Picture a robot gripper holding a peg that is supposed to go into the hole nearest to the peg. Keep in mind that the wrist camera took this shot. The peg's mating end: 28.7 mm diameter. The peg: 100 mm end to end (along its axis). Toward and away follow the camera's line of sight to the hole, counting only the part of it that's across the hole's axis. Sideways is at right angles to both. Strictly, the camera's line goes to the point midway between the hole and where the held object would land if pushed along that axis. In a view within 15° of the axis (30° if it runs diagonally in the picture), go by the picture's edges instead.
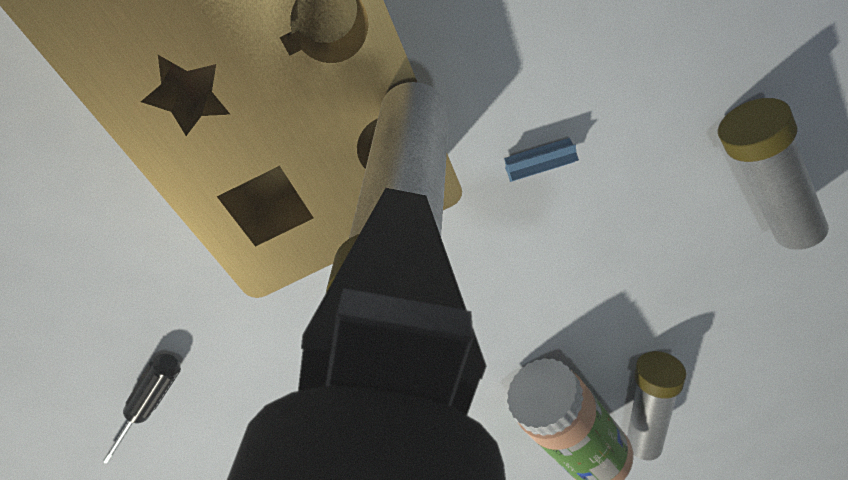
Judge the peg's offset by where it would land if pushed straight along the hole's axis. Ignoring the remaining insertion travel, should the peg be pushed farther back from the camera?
Yes.
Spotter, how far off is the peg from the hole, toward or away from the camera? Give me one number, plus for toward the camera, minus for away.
+10.9 mm
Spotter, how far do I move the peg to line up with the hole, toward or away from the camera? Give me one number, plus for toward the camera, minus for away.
-10.9 mm
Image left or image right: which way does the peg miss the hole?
Image right
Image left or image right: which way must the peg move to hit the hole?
Image left
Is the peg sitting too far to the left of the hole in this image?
No
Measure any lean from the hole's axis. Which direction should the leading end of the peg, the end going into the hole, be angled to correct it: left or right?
left
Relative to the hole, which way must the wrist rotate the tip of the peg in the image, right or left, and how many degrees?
Left, 20 degrees
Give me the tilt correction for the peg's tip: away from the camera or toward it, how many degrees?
Away from the camera, 3°
